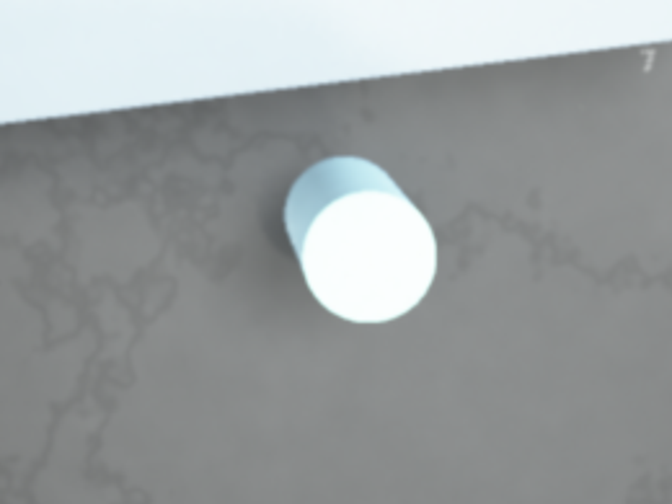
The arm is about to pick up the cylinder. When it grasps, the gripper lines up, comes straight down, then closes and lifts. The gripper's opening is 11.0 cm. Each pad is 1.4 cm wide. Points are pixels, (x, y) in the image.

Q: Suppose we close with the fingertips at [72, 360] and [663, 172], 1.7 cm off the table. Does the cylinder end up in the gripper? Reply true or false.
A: true
